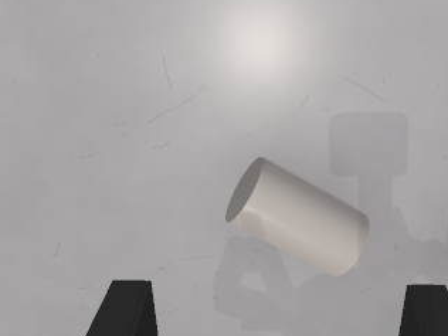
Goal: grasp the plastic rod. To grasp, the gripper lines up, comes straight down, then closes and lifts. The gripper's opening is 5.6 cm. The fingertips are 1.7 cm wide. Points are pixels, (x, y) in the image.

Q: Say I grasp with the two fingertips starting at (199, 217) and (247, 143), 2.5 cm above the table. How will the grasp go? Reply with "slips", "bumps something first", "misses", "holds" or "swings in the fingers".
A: misses
